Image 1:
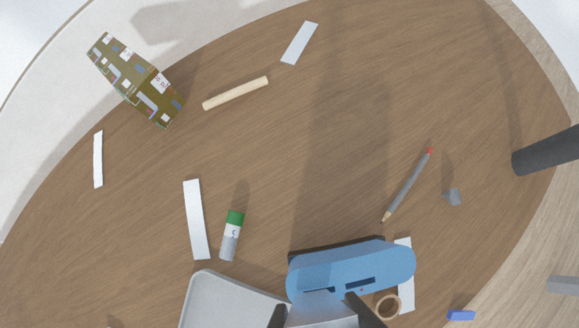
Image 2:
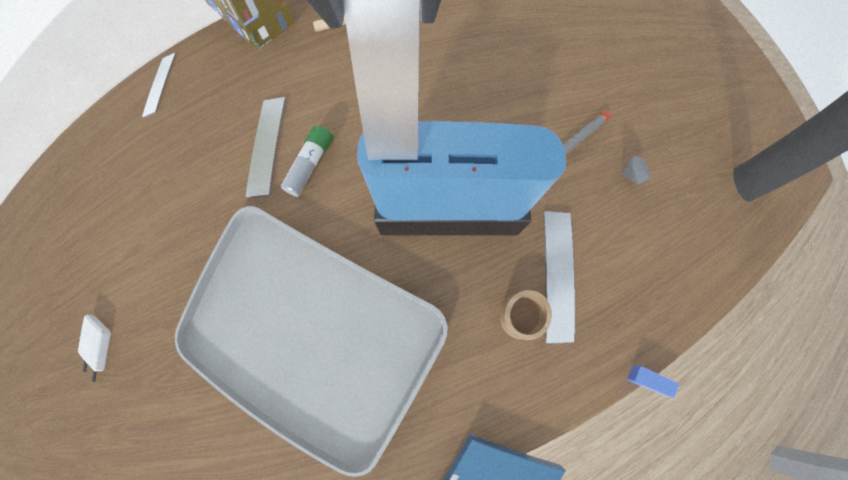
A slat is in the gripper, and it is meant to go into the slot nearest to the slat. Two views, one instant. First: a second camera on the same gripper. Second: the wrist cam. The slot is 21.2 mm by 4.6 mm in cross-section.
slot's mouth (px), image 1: (319, 292)
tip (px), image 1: (311, 294)
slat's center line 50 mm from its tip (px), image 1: (314, 306)
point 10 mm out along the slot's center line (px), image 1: (320, 296)
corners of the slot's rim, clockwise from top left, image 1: (303, 291), (334, 285), (335, 292), (304, 297)
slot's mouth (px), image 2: (406, 158)
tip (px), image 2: (393, 156)
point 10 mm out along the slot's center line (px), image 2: (405, 146)
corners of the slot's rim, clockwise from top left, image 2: (382, 154), (431, 153), (432, 163), (381, 163)
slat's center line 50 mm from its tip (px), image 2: (385, 54)
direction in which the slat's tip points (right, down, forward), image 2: [-0.02, 0.44, 0.90]
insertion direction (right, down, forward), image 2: [0.00, 0.24, 0.97]
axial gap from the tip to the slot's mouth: 2 mm
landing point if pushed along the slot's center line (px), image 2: (393, 158)
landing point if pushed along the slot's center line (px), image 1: (311, 293)
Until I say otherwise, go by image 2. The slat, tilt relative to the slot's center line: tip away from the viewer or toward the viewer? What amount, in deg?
toward, 12°
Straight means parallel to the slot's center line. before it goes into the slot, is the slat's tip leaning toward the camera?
yes
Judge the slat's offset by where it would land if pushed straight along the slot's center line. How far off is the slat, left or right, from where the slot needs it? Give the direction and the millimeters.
6 mm left
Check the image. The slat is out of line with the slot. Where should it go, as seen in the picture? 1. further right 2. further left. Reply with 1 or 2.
1
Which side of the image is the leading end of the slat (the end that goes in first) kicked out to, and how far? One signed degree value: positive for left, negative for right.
3°
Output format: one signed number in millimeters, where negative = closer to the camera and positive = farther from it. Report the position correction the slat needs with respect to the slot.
-1
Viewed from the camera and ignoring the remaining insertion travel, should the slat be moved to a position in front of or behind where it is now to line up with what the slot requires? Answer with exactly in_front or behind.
in_front
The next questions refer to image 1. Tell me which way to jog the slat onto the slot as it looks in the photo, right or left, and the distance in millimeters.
Right, 6 millimeters
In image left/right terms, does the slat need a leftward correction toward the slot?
No
